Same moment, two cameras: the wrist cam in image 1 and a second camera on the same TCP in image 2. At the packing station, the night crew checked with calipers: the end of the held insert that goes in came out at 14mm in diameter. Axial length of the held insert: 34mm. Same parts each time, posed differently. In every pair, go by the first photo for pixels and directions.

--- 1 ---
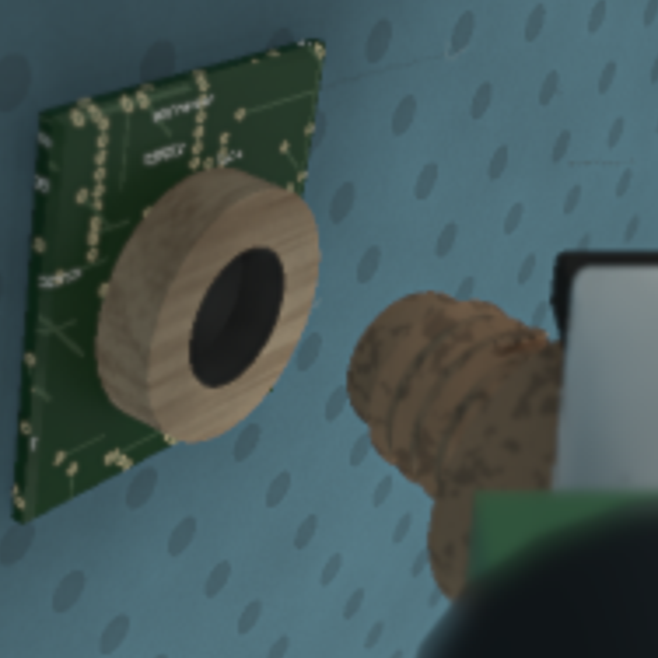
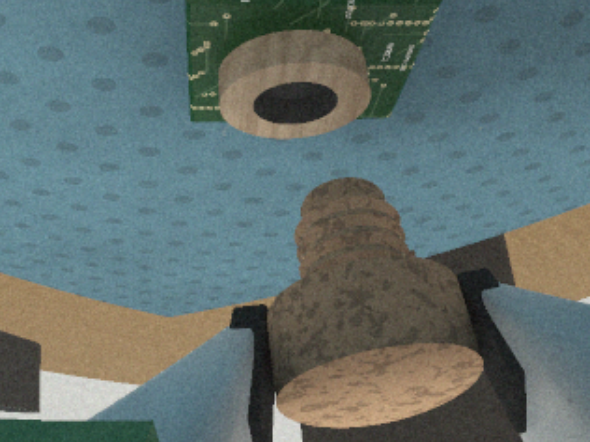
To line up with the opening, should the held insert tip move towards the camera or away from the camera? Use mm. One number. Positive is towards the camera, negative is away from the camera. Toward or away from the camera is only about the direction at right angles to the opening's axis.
-5.3

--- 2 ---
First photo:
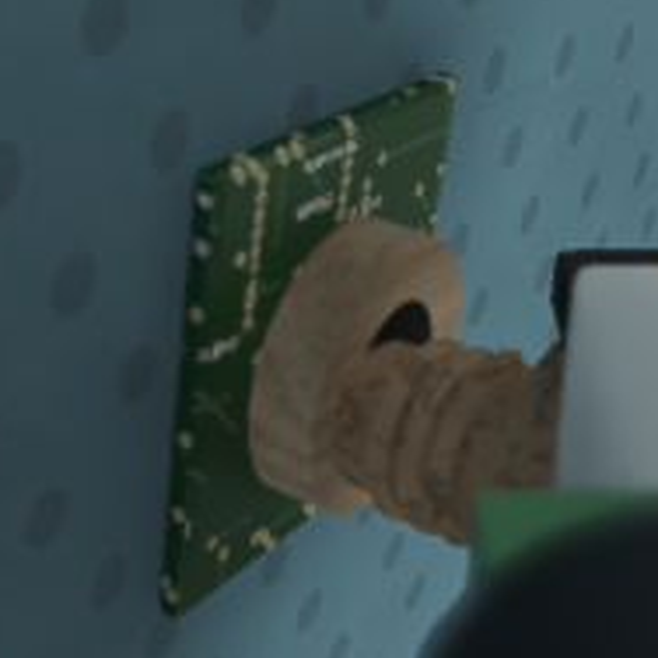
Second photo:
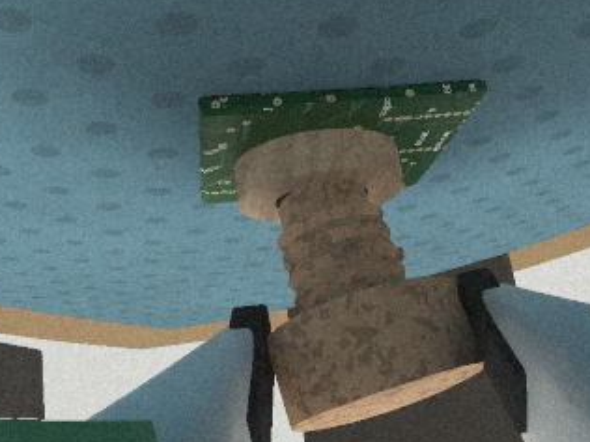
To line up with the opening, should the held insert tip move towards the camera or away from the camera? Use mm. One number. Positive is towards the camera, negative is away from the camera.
-3.7

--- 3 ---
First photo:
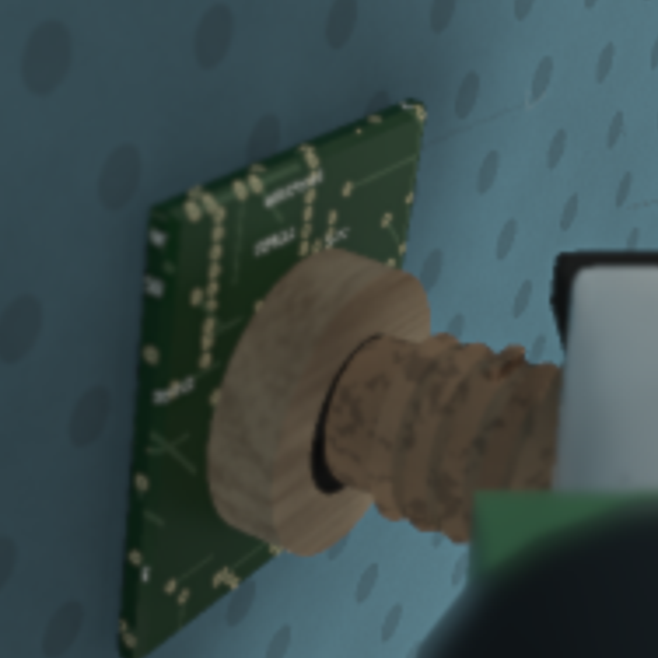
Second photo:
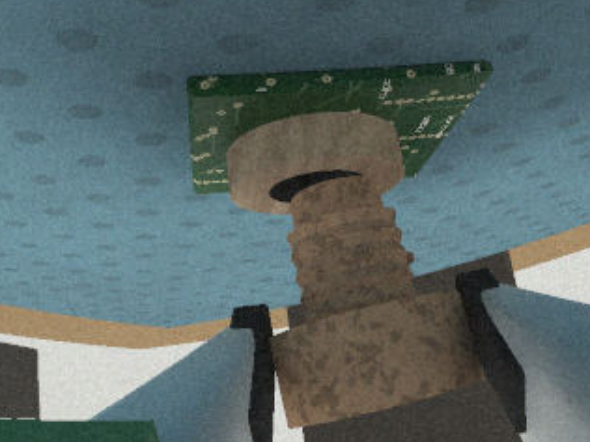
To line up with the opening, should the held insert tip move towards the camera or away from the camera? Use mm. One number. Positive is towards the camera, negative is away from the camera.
-2.4
